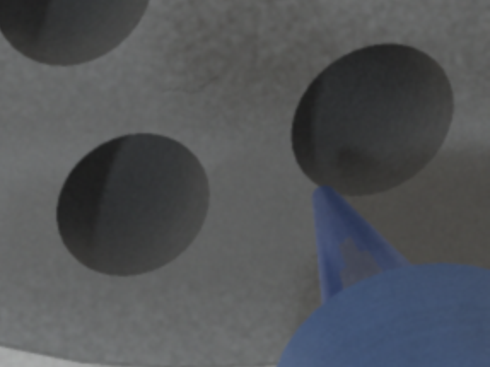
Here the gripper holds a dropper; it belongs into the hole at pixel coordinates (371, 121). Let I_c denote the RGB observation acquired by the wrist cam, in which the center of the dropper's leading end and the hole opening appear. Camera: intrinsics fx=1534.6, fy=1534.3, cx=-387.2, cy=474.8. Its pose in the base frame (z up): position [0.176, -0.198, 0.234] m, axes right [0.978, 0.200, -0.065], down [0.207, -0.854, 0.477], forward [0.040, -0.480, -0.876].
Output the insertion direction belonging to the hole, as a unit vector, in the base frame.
[0.00, 0.00, -1.00]
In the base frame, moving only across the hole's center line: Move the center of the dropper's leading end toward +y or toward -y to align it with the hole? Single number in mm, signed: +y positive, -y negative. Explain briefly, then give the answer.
Move to the right ≈ 9.8 mm, along [0.98, 0.20, 0.00]
Move toward the bottom of the picture ≈ -2.8 mm, along [0.20, -0.98, 0.00]
y: 9.8 × 0.2 + -2.8 × -0.98 = 4.7 mm
Answer: +4.7
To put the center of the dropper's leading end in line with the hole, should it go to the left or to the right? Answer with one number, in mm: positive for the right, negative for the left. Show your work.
Leading end at (324, 196), hole at (371, 121)
Gap along the axis ≈ 16.7 mm
Pushed straight in, it lands at (270, 146)
Its miss has a component of 95.4 px to the left
Scale that way ≈ 9.72 px/mm
Offset = 95.4 / 9.72 = 9.8 mm
Answer: +9.8
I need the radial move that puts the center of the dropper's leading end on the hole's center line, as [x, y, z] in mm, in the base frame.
[9.0, 4.8, 0.0]
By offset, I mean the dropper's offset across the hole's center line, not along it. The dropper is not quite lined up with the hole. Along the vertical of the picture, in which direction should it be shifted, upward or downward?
Upward
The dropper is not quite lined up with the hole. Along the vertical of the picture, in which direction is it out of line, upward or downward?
Downward
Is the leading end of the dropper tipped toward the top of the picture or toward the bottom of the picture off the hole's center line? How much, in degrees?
down, 2°
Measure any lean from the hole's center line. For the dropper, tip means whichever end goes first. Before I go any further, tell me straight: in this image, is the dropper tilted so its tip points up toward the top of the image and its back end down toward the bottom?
No
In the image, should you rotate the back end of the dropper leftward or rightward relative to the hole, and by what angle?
Rightward, 11°
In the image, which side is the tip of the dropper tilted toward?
Right
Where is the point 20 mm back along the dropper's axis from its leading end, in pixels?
(355, 262)
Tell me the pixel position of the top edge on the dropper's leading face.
(326, 185)
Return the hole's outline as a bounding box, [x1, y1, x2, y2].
[291, 43, 453, 196]
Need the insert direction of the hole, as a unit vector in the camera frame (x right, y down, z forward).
[0.07, -0.48, 0.88]
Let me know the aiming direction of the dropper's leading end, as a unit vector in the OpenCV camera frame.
[0.26, -0.44, 0.86]
